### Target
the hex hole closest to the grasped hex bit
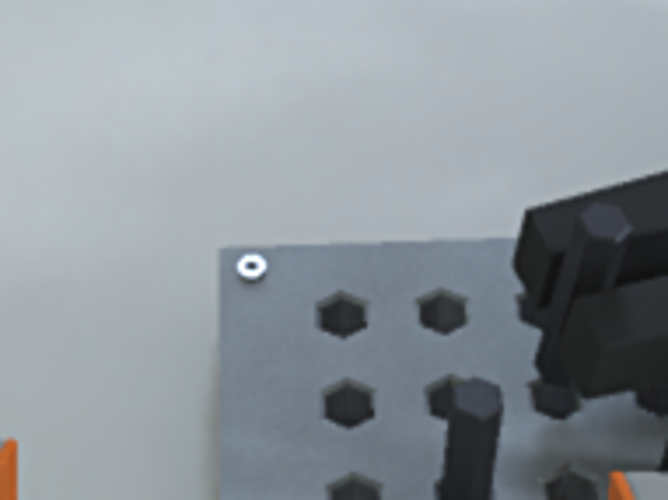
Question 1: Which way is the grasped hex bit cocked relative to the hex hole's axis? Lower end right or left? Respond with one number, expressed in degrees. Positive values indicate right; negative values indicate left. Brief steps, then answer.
Lower end at (557, 370)
30 mm back along its center line: (598, 241)
If it were straight, that would be at (583, 239)
The difference has a component of 15.7 px right
At about 7.34 px/mm, that's 15.7 / 7.34 = 2.1 mm
Its tail end leans asin(2.1 / 30) = 4° that way, so its lower end points left
So: -4
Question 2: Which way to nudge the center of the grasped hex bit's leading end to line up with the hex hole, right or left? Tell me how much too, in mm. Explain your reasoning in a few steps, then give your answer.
Lower end at (557, 370), hex hole at (557, 396)
Gap along the axis ≈ 6.4 mm
Pushed straight in, it lands at (553, 394)
Its miss has a component of 4.6 px left
Scale that way ≈ 6.5 px/mm
Offset = 4.6 / 6.5 = 0.7 mm
So: right, 0.7 mm
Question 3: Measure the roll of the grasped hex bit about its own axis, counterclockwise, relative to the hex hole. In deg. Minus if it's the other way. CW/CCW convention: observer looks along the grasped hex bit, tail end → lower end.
17
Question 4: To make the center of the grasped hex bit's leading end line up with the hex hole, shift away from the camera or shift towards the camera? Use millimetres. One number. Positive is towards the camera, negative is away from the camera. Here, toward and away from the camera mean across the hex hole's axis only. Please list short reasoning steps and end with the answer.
Lower end at (557, 370), hex hole at (557, 396)
Gap along the axis ≈ 6.4 mm
Pushed straight in, it lands at (553, 394)
Its miss has a component of 0.5 px away from the camera
Scale that way ≈ 5.16 px/mm
Offset = 0.5 / 5.16 = 0.1 mm
So: 0.1
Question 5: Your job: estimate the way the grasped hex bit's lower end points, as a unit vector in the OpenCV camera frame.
[-0.08, 0.58, 0.81]
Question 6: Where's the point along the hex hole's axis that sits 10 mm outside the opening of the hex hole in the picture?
(565, 357)
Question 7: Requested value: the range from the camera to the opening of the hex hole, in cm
25.7 cm
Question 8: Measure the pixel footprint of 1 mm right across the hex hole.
6.5
